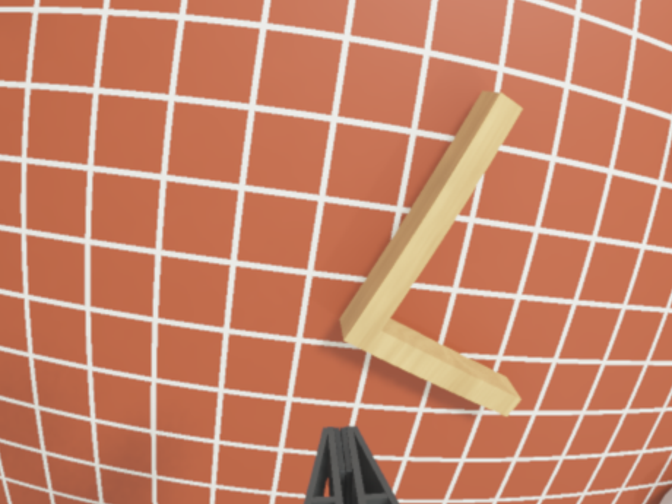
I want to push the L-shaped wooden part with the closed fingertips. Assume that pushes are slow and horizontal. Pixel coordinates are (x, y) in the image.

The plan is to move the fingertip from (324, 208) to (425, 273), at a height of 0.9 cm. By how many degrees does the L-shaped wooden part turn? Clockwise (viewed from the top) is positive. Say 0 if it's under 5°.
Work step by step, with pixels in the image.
In the image, it goes mostly right.
The center of mass is at (435, 285).
The push's line passes through the center of mass.
Pushing right, through the center of mass, slides it with almost no turn.
Answer: 0
